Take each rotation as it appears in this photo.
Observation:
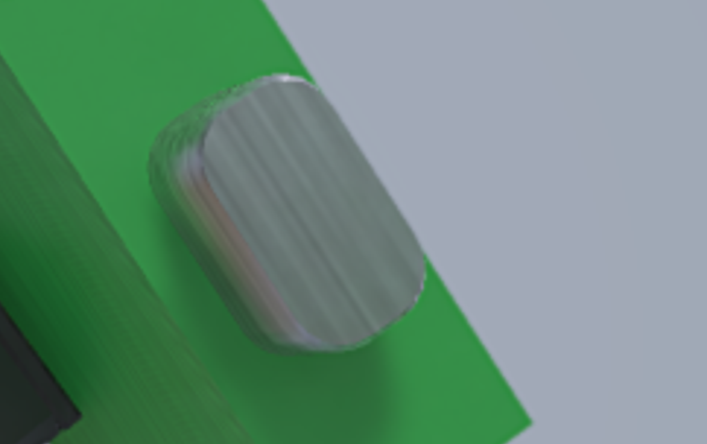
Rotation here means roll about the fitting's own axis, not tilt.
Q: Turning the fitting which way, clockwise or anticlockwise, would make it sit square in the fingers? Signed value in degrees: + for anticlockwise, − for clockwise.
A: 3.6
